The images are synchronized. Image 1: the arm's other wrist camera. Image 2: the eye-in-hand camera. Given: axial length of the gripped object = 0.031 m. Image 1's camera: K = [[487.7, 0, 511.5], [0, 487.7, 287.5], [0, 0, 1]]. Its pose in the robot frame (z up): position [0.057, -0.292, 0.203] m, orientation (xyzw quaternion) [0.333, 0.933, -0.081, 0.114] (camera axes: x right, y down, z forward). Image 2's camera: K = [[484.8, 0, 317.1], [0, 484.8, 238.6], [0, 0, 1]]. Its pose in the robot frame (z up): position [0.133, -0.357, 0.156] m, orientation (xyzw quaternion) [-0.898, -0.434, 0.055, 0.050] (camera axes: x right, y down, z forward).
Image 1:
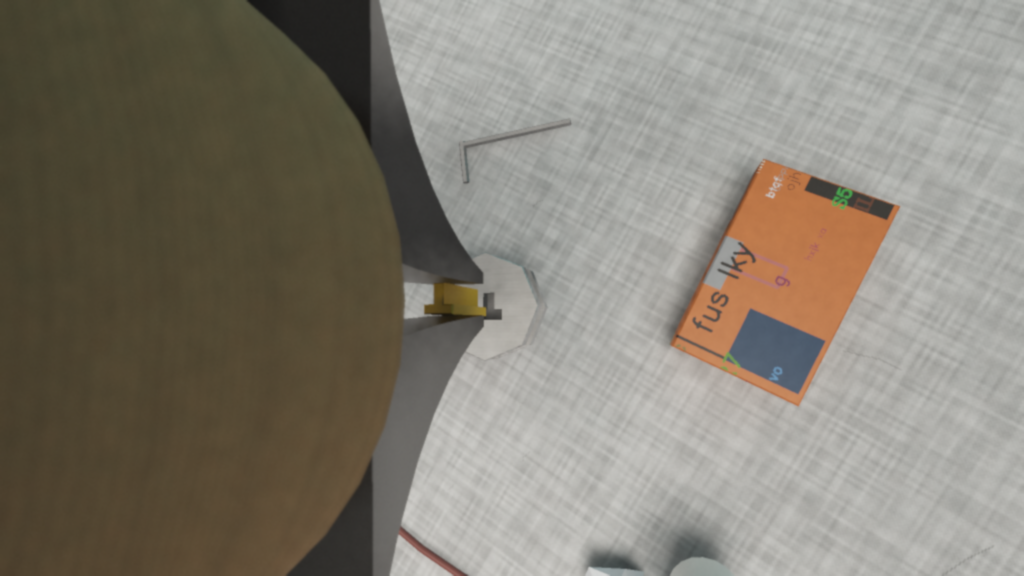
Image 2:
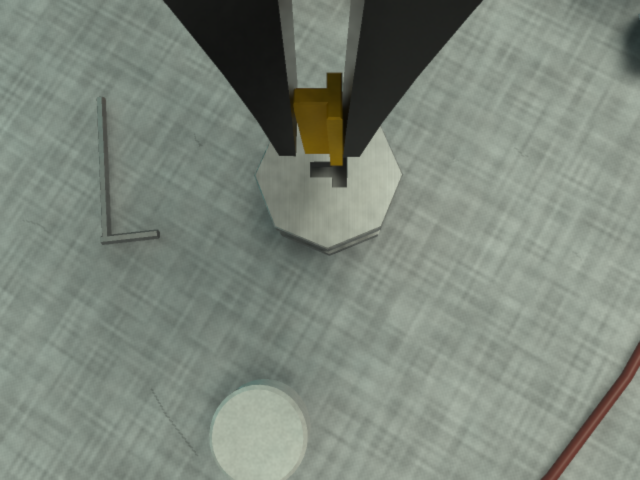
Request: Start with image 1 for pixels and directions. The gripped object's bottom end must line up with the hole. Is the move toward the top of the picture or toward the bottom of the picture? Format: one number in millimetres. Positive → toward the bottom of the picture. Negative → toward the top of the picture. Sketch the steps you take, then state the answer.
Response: Tip at [473, 302], hole at [488, 306]
Gap along the axis ≈ 18.5 mm
Pushed straight in, it lands at [489, 305]
Its miss has a component of 1.5 px toward the top of the picture
Scale that way ≈ 2.52 px/mm
Offset = 1.5 / 2.52 = 0.6 mm
Answer: 0.6
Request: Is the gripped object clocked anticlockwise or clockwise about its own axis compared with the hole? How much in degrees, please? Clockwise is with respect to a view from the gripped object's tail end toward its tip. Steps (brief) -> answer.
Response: Across its tip, its midline runs from [473, 314] to [473, 290]
Matched to the hole, that would run from [473, 314] to [473, 290]
So it's rolled about 0°
Answer: 0°
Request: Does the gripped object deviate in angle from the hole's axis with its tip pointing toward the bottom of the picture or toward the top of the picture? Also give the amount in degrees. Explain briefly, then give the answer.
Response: Tip at [473, 302]
30 mm back along its center line: [439, 298]
If it were straight, that would be at [439, 298]
The difference has a component of 0.4 px toward the bottom of the picture
At about 3.31 px/mm, that's 0.4 / 3.31 = 0.1 mm
Its tail end leans asin(0.1 / 30) = 0° that way
Answer: 0°
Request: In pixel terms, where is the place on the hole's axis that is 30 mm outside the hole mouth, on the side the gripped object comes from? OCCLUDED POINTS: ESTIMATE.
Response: [461, 302]
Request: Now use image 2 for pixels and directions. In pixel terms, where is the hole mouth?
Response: [328, 169]
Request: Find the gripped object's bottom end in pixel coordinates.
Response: [323, 147]
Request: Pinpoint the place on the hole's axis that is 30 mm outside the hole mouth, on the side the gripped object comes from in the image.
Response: [324, 133]
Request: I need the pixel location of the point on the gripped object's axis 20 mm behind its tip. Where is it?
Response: [320, 117]
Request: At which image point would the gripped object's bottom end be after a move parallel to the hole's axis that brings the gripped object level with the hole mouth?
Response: [326, 168]
